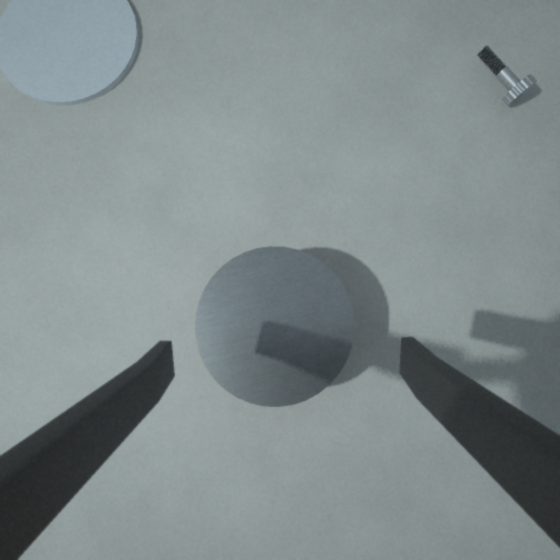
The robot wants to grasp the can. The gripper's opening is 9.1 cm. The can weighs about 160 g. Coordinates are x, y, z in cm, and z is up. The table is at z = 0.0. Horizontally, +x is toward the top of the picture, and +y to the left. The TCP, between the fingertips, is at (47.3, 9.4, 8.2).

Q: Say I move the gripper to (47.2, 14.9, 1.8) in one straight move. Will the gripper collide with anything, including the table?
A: Yes.
